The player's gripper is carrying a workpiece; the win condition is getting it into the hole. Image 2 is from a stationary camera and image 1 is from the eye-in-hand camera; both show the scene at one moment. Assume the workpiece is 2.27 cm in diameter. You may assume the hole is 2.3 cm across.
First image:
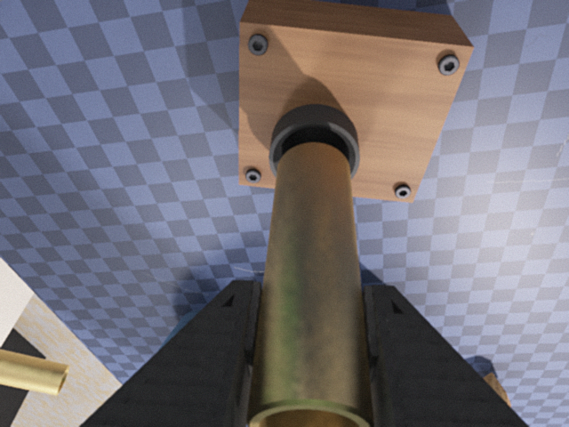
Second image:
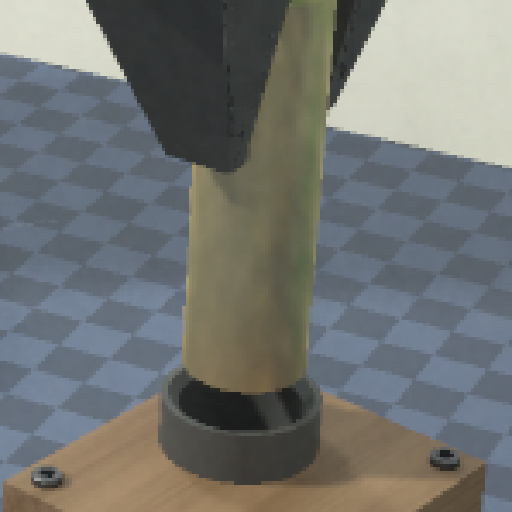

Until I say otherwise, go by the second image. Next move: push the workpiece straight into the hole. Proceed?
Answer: Yes. It's lined up and straight, so push it straight in.
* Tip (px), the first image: (313, 173)
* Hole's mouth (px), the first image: (313, 160)
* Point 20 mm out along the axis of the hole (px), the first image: (313, 201)
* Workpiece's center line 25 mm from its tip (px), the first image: (312, 230)
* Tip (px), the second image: (244, 361)
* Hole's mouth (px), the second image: (241, 394)
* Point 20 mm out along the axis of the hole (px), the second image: (247, 297)
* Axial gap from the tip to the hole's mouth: 6.9 mm
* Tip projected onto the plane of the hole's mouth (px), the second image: (242, 394)
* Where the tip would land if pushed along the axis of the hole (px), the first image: (313, 160)
